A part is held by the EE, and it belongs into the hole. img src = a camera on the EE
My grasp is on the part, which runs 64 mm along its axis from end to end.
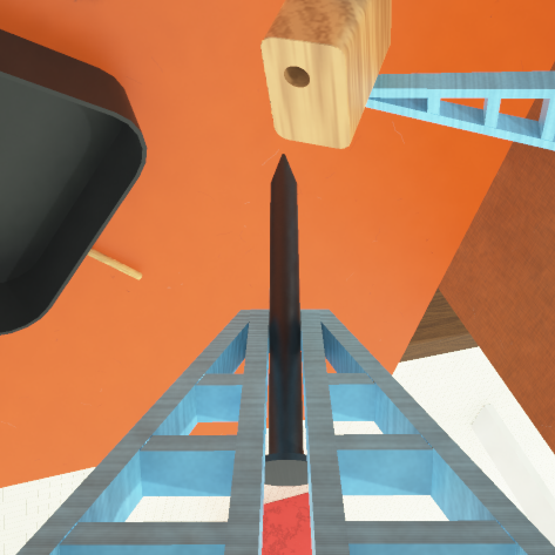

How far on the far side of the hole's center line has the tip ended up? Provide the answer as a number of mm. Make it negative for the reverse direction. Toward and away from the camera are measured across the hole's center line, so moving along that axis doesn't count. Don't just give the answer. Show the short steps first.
Tip at (283, 155), hole at (296, 76)
Gap along the axis ≈ 23.1 mm
Pushed straight in, it lands at (318, 81)
Its miss has a component of 5.8 px to the near side
Scale that way ≈ 3.15 px/mm
Offset = 5.8 / 3.15 = 1.8 mm
Answer: -1.8
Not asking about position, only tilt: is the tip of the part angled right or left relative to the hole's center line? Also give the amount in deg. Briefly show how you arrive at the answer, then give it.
Tip at (283, 155)
50 mm back along its center line: (285, 384)
If it were straight, that would be at (181, 371)
The difference has a component of 97.1 px right
At about 6.12 px/mm, that's 97.1 / 6.12 = 15.9 mm
Its tail end leans asin(15.9 / 50) = 19° that way, so its tip points left
Answer: 19 degrees left
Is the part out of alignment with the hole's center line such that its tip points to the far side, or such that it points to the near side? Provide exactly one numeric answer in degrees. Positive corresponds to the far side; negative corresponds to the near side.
8
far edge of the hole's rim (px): (292, 85)
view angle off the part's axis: 48 degrees
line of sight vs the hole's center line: 46 degrees
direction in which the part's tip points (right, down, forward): [0.00, -0.77, 0.63]
